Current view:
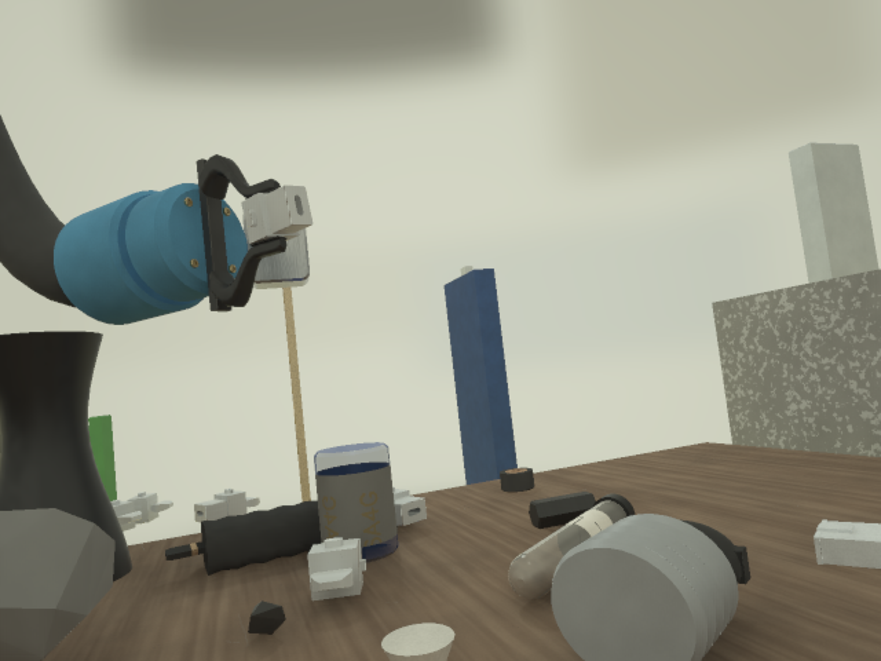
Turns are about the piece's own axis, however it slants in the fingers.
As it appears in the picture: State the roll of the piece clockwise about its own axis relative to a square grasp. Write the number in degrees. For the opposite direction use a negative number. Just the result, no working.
-7
